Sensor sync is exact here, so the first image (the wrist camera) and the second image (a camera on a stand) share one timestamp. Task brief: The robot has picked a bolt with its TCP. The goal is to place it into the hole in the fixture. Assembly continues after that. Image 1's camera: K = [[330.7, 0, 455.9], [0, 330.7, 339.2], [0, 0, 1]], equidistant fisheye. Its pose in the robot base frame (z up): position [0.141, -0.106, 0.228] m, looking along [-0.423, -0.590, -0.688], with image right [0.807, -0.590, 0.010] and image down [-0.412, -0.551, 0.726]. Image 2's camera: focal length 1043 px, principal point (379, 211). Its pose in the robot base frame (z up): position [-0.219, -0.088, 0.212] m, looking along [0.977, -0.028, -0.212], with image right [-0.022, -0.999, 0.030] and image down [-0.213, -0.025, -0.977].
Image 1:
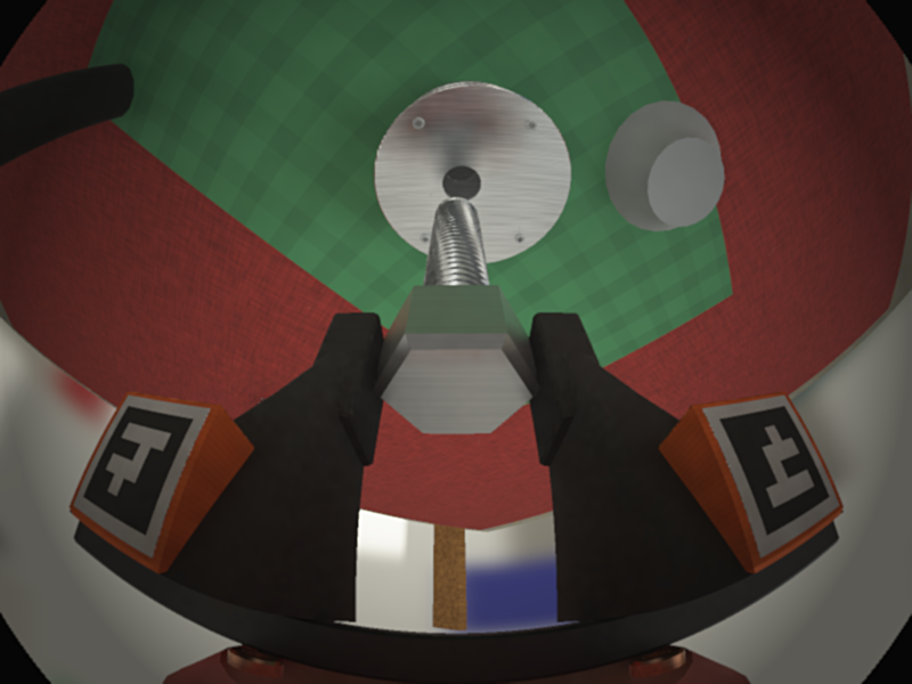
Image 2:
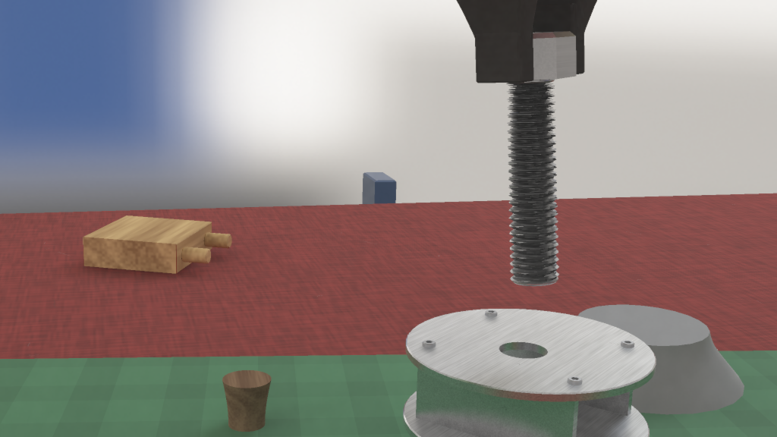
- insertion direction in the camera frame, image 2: [-0.03, 0.98, 0.21]
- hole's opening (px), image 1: (461, 183)
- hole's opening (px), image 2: (523, 350)
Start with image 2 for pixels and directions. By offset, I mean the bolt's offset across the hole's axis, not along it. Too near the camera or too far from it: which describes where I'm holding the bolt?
Too near the camera.
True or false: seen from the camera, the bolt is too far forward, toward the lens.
True
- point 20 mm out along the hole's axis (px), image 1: (463, 201)
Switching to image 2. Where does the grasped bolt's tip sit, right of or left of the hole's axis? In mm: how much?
right, 2.3 mm
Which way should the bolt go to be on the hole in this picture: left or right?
left
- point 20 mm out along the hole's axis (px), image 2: (526, 293)
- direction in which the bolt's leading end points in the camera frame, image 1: [0.00, -0.67, 0.75]
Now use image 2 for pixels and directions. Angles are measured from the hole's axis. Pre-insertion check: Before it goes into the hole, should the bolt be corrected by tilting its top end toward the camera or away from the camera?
Its top end should be tilted 2° toward the camera.
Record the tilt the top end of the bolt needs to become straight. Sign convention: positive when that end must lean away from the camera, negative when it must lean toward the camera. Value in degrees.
-2°
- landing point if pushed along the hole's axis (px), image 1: (455, 192)
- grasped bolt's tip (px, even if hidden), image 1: (456, 216)
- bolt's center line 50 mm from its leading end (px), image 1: (456, 292)
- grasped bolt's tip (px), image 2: (534, 280)
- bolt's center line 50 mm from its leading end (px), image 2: (531, 129)
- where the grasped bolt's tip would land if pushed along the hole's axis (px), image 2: (529, 354)
